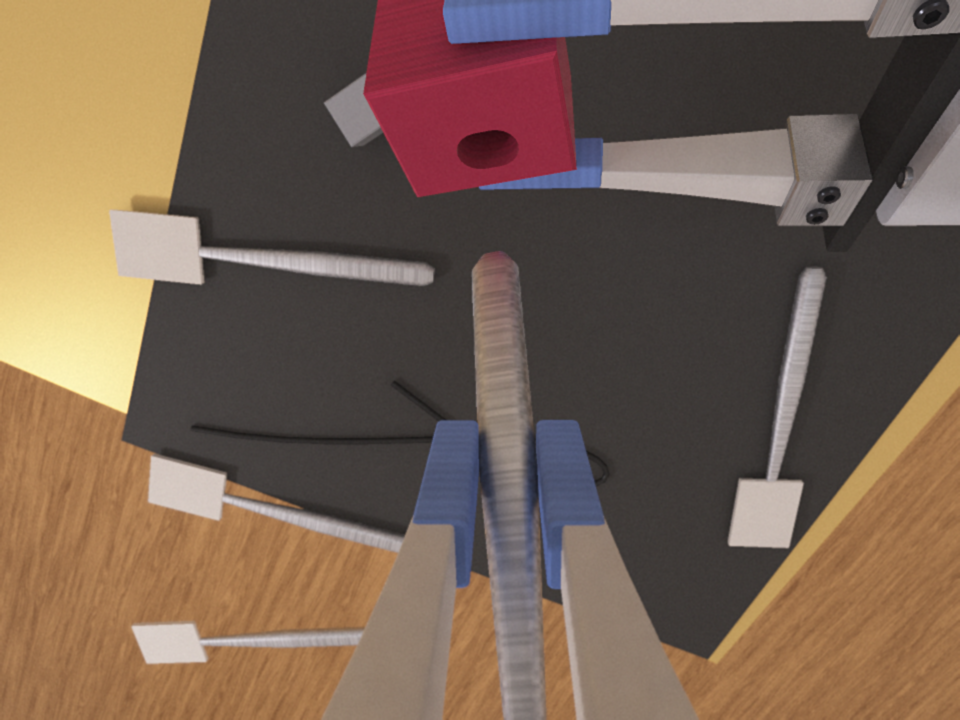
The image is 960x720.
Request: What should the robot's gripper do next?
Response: Swing the held handle's back end 3° to the left and 7° away from the viewer, pivoting on its leading end. Shift the held handle 2.1 mm to the left and 7.4 mm toward the viewer. Then push it straight in.

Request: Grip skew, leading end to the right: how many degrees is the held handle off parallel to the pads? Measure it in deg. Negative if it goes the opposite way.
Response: -3

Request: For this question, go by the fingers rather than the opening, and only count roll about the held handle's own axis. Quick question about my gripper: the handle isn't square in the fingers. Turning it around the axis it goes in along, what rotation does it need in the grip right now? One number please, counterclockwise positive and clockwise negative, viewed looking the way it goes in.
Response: -11°

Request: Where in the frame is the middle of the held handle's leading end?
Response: (494, 258)

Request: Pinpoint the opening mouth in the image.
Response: (487, 150)

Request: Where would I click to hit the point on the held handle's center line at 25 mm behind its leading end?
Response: (500, 346)

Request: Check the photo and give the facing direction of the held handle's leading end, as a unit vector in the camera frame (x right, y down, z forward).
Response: [-0.04, -0.84, 0.55]

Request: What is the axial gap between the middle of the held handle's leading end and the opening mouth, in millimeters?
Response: 26.7

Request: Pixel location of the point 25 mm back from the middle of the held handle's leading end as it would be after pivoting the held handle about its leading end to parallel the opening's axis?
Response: (492, 353)

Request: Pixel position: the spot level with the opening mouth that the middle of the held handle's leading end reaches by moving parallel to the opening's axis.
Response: (495, 172)

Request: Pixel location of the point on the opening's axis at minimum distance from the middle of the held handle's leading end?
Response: (485, 238)
